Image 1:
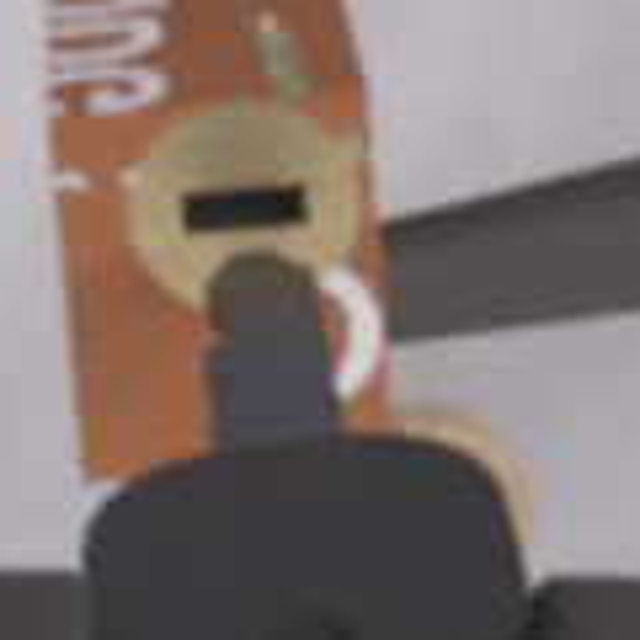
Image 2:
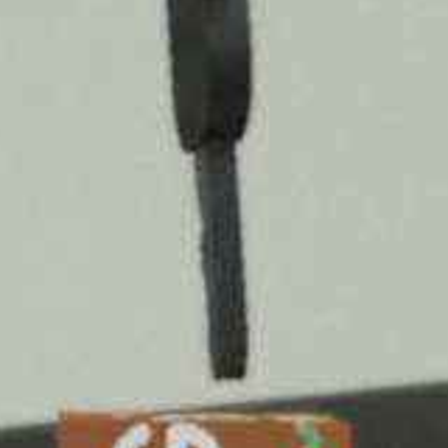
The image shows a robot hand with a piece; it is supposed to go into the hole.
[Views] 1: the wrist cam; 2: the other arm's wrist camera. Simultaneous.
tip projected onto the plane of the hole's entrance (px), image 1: (247, 247)
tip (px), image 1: (250, 270)
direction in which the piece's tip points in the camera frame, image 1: [0.01, -0.40, 0.92]
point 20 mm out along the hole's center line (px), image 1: (271, 376)
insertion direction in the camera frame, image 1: [0.03, -0.33, 0.94]
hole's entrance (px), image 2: (256, 417)
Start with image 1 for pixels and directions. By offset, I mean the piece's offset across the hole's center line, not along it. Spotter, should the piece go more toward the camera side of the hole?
Yes
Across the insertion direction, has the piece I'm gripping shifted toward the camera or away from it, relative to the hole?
It has shifted away from the camera.
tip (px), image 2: (229, 380)
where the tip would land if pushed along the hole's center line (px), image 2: (228, 416)
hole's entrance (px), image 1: (244, 209)
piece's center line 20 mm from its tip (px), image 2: (213, 143)
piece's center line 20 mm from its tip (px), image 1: (284, 476)
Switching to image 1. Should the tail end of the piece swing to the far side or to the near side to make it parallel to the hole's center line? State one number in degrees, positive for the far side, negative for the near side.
-5
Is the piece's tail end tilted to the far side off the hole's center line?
yes
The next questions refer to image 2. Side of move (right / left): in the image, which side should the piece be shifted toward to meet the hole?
Right
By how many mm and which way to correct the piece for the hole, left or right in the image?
2.3 mm right
